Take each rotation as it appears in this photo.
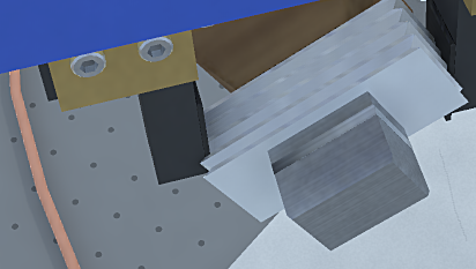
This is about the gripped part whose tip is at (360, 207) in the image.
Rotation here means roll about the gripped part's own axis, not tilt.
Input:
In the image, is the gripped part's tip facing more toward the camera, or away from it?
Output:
Toward

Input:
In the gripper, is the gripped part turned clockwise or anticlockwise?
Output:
Anticlockwise

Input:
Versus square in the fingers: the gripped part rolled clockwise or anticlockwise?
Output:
Anticlockwise
